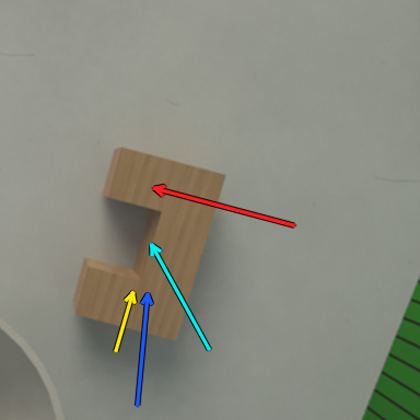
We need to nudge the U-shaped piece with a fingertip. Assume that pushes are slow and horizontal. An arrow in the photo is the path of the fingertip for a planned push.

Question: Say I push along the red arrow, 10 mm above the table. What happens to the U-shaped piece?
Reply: It slides, and turns counterclockwise by about 40° (seen from above).
